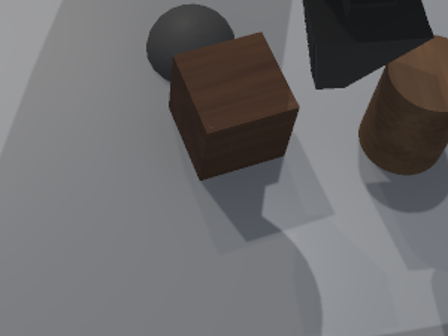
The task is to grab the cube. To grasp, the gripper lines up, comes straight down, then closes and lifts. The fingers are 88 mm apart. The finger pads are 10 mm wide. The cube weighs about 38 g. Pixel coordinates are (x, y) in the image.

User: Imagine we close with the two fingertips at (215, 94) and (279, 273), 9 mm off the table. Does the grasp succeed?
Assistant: No.
